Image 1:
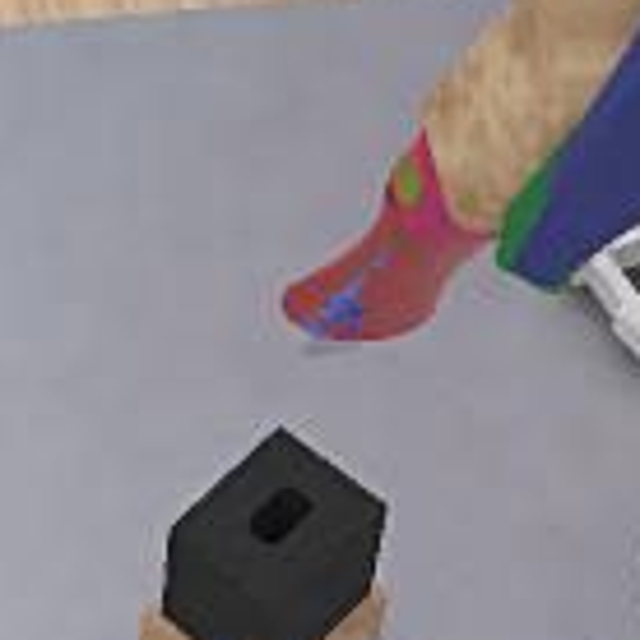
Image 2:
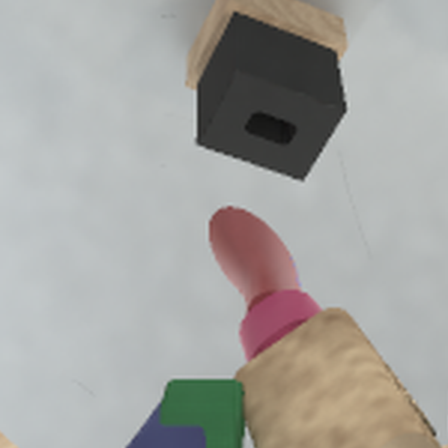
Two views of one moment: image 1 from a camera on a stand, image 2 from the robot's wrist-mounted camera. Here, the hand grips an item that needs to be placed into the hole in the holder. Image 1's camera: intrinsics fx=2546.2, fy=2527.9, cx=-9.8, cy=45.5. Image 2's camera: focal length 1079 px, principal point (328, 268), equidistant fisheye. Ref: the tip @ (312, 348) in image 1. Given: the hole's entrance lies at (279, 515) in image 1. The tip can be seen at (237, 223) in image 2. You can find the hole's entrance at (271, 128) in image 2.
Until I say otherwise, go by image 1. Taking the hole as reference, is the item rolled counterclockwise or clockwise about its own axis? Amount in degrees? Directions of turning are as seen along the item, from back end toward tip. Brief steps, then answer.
Across its tip, its midline runs from (310, 340) to (314, 356)
Matched to the hole, that would run from (306, 342) to (318, 354)
So it's rolled about 33° clockwise
Answer: 33° clockwise
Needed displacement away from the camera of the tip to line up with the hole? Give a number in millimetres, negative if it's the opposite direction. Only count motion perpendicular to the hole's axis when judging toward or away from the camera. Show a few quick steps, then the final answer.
Image 1: tip at (312, 348), hole at (279, 515)
Image 2: tip at (237, 223), hole at (271, 128)
Let g be the gap along the axis, d the offset away from image 1's camera, and s the offset to the right in image 1
s ≈ 0.9 mm
In image 1 it looks 21.2 mm out along the axis: 0.56 g + 0.83 d = 21.2
In image 2 it looks -7.1 mm across the axis (right is positive): -1.0 d - 0.05 s = -7.1
Solving: g = 27.4 mm, d = 7.1 mm
Answer: -7.1
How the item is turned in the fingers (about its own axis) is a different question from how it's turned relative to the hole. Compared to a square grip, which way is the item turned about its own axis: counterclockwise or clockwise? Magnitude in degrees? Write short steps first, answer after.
Across its tip, its midline runs from (310, 340) to (314, 356)
Square in the fingers, that would run from (314, 341) to (309, 355)
So it's rolled about 33° counterclockwise
Answer: 33° counterclockwise
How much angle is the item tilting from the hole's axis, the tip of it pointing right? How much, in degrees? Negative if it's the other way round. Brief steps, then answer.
Tip at (312, 348)
50 mm back along its center line: (479, 184)
If it were straight, that would be at (354, 79)
The difference has a component of 139.2 px right
At about 9.2 px/mm, that's 139.2 / 9.2 = 15.1 mm
Its back end leans asin(15.1 / 50) = 18° that way, so its tip points left
Answer: -18
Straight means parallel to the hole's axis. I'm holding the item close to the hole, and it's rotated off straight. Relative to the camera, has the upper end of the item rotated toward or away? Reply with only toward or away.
toward
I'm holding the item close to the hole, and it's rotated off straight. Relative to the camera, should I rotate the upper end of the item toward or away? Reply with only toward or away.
away
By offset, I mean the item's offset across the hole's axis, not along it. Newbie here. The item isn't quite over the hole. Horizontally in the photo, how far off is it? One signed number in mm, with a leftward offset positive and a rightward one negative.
-0.9 mm
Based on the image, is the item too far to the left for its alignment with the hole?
No
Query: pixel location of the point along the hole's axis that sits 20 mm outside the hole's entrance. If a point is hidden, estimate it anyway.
(292, 427)
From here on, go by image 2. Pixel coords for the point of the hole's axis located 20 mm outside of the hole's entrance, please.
(276, 194)
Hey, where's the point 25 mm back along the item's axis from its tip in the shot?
(266, 283)
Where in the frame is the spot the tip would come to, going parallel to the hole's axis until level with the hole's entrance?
(233, 129)
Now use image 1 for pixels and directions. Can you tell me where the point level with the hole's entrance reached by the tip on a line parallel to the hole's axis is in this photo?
(293, 472)
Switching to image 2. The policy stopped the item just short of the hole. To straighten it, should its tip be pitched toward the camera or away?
Its tip should be pitched toward the camera.
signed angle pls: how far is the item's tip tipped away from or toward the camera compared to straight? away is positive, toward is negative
+19°
